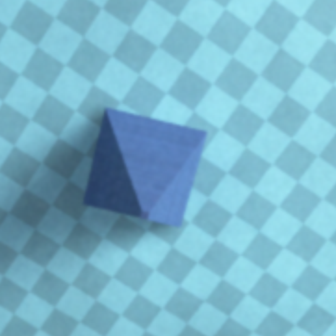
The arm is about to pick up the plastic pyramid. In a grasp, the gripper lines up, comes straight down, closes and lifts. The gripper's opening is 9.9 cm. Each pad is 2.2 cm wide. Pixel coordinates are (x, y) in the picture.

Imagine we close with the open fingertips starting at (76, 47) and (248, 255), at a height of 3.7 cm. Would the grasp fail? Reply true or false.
true
